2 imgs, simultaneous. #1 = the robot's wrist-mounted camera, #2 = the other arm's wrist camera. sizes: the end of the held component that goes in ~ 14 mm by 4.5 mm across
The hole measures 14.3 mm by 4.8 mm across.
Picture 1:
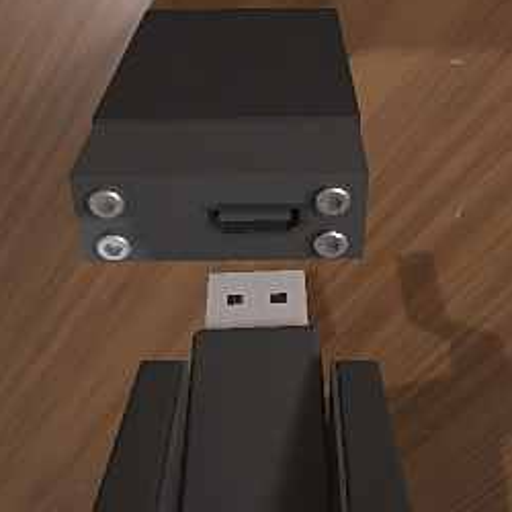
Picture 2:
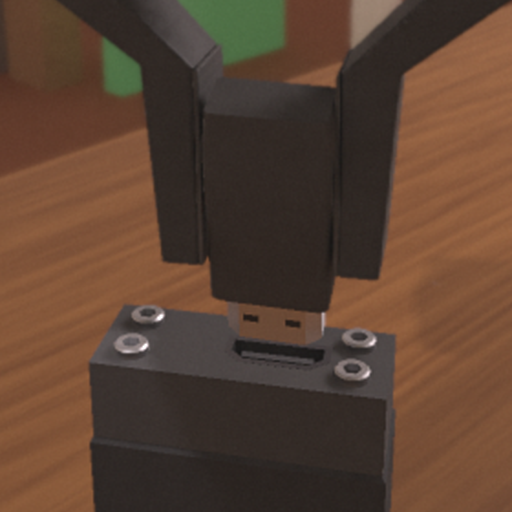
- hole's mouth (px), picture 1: (254, 221)
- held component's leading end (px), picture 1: (257, 277)
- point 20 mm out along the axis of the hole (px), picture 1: (249, 336)
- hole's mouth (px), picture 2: (277, 353)
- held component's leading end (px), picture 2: (275, 330)
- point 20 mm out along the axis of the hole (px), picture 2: (277, 237)
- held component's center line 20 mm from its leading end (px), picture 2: (273, 227)
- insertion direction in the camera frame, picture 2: [0.01, 0.94, 0.34]
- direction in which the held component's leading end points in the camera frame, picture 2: [0.04, 0.83, 0.56]
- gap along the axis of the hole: 6.9 mm
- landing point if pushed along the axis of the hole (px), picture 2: (275, 370)
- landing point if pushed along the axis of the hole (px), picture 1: (258, 242)
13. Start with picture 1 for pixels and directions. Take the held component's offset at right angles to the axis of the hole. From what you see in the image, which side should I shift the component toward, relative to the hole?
The left
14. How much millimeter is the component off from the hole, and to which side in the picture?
0.7 mm to the right
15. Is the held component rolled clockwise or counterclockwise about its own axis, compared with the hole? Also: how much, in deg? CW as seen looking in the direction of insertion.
0 deg
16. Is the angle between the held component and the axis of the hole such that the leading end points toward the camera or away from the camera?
toward
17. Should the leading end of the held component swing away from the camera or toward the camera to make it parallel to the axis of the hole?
away
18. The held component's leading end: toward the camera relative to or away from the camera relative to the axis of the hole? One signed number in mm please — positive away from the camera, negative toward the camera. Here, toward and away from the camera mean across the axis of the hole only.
+4.5
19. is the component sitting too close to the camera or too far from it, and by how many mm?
too far from the camera, 4.5 mm
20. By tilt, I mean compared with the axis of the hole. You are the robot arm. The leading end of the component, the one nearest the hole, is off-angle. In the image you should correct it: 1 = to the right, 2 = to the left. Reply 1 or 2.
1
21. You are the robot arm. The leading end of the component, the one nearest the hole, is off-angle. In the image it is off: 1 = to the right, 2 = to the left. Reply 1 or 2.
2
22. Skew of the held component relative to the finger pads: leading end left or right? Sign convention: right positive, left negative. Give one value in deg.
-2
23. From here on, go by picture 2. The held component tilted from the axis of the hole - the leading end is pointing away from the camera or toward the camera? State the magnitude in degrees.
14 deg away
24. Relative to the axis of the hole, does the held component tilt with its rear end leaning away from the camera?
no
